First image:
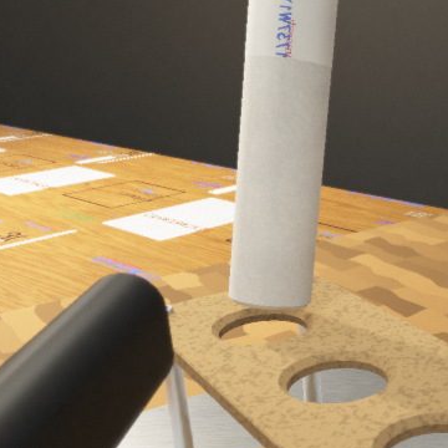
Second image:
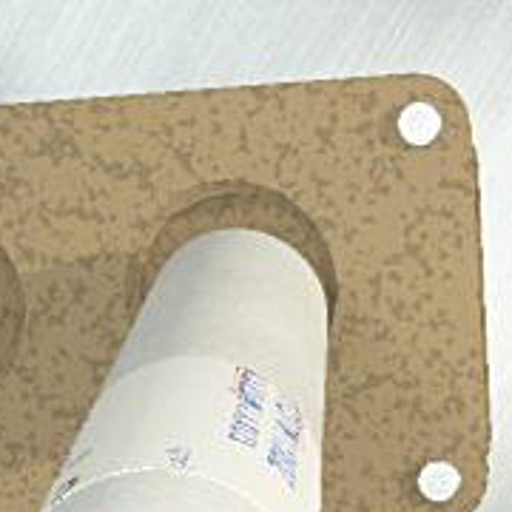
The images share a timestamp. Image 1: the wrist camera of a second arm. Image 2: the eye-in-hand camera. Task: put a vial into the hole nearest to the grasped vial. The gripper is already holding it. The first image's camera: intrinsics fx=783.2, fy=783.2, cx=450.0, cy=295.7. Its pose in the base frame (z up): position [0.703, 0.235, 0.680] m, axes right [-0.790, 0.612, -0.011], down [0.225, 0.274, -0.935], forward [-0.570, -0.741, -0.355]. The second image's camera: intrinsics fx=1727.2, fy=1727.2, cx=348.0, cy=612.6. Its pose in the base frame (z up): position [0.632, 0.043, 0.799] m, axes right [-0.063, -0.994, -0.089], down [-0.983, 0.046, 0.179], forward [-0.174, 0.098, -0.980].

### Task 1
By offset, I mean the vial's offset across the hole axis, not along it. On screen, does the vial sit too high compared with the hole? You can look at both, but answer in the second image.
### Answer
No
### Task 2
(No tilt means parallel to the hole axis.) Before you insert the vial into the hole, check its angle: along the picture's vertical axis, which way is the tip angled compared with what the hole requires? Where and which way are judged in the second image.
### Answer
Up
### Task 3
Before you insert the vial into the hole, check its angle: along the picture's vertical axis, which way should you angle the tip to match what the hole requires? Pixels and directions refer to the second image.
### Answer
Down
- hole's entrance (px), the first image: (262, 324)
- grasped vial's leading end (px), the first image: (269, 302)
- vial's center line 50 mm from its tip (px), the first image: (286, 87)
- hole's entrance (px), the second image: (229, 290)
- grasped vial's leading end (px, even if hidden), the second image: (238, 317)
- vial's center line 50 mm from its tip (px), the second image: (202, 456)
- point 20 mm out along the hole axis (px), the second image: (198, 289)
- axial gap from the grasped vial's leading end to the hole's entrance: 4.4 mm
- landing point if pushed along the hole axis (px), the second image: (244, 316)
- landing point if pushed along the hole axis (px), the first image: (271, 319)
